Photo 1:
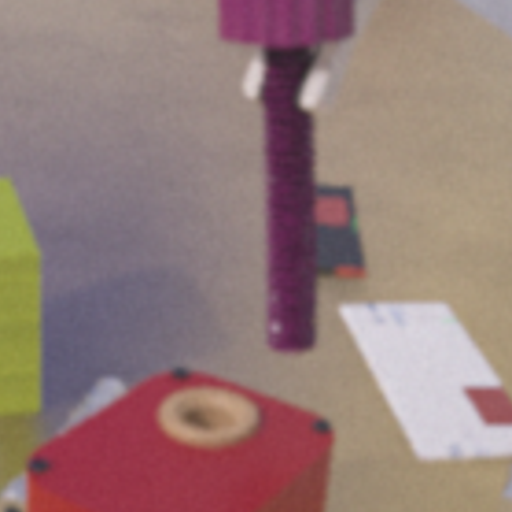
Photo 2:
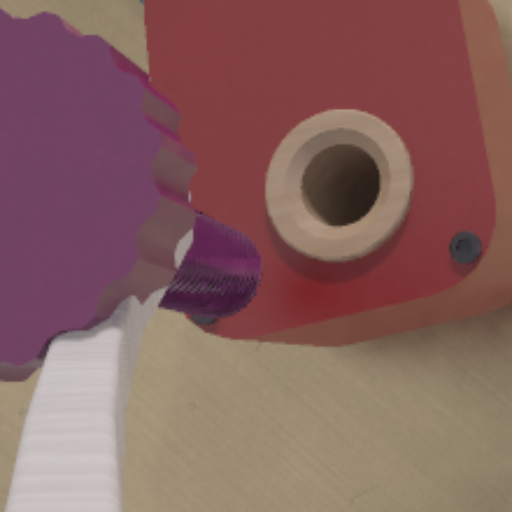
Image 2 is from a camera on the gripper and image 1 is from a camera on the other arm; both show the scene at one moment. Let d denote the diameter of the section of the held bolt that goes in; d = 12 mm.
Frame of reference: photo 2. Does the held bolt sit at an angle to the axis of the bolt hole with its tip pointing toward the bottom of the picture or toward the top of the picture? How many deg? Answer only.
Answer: 3 degrees down

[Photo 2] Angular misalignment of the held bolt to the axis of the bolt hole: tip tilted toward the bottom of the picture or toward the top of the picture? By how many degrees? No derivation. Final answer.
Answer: 3 degrees down

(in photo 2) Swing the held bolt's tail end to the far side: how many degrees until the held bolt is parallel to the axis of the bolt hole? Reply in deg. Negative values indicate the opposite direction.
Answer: 6

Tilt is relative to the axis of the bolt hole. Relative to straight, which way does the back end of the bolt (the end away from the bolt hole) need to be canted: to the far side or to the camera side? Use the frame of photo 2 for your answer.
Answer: Far side

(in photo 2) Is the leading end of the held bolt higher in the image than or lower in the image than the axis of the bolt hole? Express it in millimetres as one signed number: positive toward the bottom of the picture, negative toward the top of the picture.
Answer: 16.7

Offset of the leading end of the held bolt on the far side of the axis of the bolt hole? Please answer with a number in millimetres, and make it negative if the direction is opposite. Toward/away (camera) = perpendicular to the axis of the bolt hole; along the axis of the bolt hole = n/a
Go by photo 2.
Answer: 5.5

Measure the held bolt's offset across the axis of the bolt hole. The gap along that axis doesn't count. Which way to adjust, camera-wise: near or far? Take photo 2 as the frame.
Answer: Near.
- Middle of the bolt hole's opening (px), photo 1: (209, 411)
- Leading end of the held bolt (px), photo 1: (292, 344)
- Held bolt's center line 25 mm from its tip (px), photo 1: (291, 237)
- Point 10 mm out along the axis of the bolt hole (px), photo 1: (212, 372)
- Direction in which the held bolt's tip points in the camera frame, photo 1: [0.06, 0.95, 0.30]
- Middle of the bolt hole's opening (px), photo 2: (337, 183)
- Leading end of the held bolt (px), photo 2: (219, 273)
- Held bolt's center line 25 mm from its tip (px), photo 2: (168, 255)
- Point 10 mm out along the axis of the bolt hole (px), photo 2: (317, 173)
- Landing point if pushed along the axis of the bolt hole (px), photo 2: (260, 282)
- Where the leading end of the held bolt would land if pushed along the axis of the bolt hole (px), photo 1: (285, 410)
